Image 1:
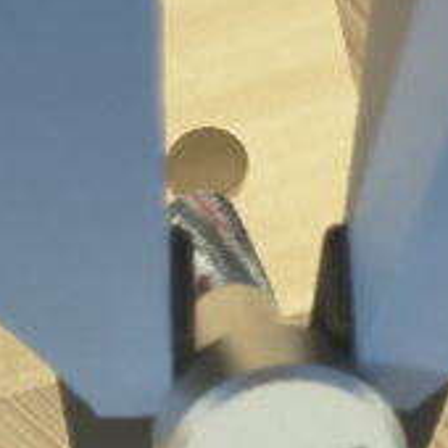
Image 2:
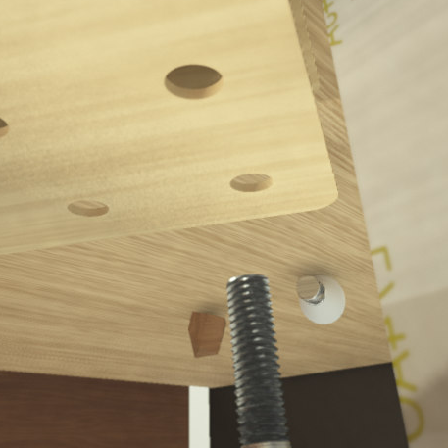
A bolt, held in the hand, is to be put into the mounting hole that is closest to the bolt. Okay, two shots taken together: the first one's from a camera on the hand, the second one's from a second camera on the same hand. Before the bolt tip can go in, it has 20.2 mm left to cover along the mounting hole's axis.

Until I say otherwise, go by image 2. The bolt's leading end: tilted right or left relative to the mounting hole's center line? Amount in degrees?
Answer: 3 degrees left

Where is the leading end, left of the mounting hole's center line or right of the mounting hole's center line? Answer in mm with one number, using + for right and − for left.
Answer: -2

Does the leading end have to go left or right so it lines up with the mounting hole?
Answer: Right

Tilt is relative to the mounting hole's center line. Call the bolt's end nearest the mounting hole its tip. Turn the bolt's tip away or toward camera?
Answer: toward

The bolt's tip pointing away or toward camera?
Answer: away

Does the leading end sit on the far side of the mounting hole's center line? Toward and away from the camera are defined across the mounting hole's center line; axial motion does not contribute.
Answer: No

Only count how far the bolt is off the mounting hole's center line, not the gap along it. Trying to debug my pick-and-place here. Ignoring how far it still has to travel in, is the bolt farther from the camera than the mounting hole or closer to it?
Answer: Closer
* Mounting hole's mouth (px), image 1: (207, 168)
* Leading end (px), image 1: (199, 230)
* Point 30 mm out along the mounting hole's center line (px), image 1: (230, 294)
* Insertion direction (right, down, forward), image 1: [-0.06, -0.54, 0.84]
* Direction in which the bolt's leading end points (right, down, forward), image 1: [-0.10, -0.46, 0.88]
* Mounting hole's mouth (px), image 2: (251, 183)
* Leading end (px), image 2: (247, 280)
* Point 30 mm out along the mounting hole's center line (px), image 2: (262, 340)
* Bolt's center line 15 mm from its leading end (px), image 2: (256, 370)
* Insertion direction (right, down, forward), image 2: [-0.04, -0.82, 0.57]
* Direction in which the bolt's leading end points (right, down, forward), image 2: [-0.08, -0.76, 0.65]
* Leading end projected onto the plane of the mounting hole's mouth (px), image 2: (241, 179)
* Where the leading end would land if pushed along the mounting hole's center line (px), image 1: (186, 152)

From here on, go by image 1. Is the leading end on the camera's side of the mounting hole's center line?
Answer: Yes

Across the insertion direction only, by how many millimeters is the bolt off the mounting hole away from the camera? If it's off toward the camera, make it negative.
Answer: -2 mm
